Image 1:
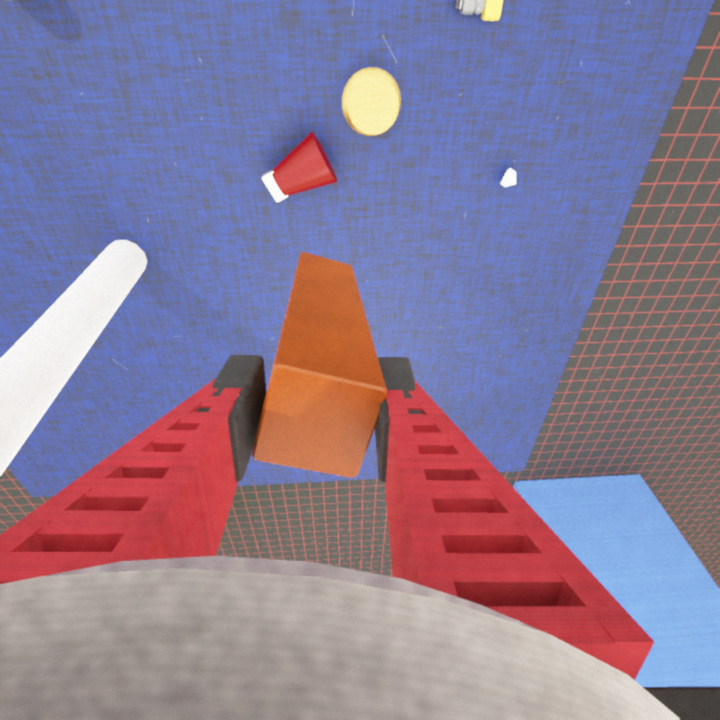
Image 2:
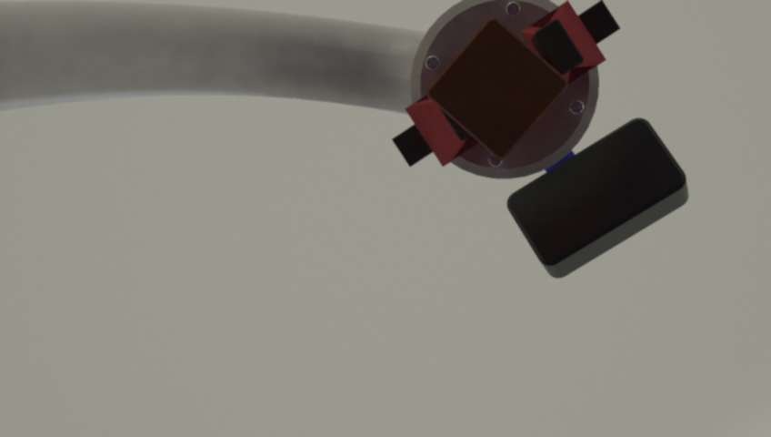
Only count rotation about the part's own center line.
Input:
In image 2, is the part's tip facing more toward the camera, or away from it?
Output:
toward
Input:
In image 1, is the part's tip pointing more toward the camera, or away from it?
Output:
away
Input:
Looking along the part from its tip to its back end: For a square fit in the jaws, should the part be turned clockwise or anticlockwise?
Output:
clockwise
